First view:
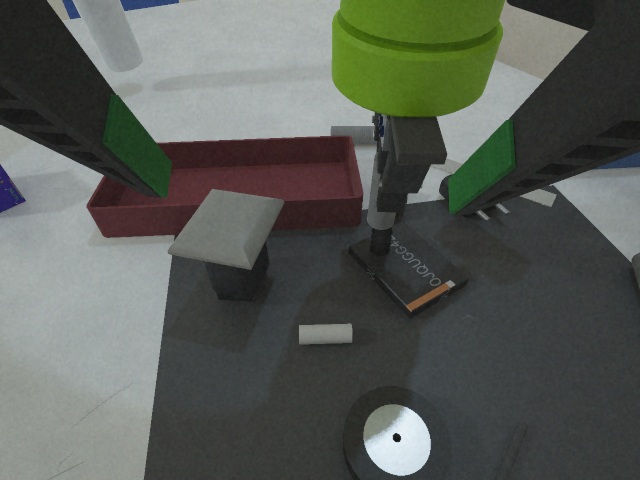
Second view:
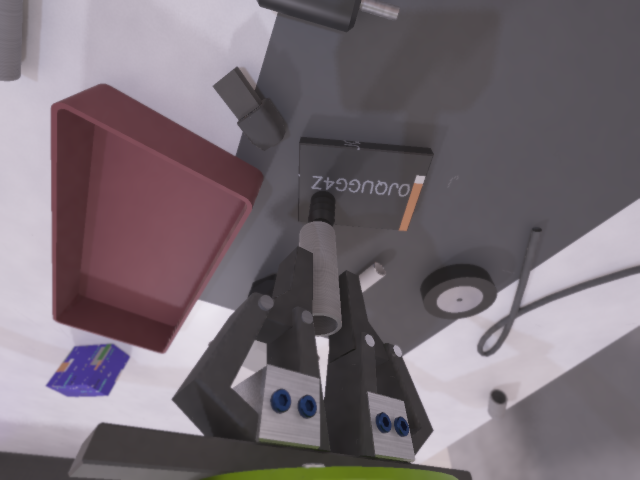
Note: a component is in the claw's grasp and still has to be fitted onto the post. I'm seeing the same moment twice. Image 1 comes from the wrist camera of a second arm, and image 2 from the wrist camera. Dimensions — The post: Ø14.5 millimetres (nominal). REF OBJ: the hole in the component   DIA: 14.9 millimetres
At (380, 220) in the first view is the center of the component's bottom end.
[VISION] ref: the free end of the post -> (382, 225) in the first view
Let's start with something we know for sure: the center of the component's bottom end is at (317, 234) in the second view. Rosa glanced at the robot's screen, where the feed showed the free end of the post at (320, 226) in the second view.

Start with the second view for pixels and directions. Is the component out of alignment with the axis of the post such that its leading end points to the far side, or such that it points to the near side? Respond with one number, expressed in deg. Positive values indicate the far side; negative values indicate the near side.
-2

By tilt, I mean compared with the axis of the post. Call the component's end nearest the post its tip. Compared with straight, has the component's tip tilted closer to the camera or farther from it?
Closer to the camera.

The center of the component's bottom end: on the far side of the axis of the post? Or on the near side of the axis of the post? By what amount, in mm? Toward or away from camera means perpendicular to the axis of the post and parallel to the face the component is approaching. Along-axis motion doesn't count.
1.6 mm to the far side

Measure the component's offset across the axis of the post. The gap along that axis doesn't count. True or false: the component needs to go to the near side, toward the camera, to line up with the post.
True

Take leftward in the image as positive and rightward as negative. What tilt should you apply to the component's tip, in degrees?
-4°

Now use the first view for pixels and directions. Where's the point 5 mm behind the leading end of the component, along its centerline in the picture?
(381, 215)

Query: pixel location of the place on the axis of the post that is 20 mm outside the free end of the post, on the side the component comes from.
(386, 202)

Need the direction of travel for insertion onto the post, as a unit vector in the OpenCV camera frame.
[0.02, 0.71, 0.71]

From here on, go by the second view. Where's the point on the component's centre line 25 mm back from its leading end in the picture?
(317, 272)

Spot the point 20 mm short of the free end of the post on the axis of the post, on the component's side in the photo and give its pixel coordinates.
(318, 253)

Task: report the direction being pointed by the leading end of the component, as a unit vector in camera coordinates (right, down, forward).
[-0.01, -0.70, 0.71]

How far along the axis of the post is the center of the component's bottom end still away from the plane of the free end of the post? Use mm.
4.4 mm

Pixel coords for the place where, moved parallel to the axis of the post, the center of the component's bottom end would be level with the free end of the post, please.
(317, 228)

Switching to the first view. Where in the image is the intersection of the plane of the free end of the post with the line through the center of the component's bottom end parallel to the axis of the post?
(379, 225)
